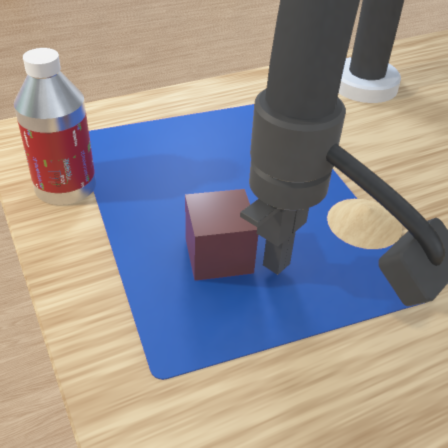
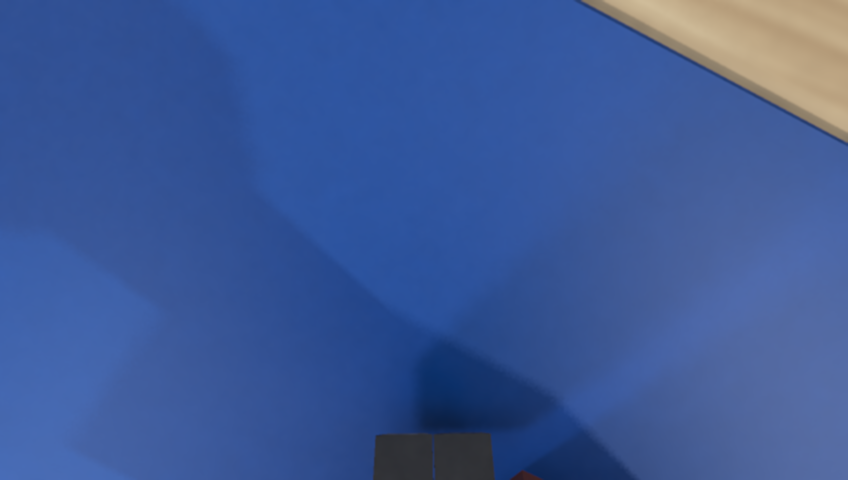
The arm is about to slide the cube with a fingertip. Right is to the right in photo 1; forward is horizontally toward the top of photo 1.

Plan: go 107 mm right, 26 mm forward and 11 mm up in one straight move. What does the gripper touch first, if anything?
Nothing
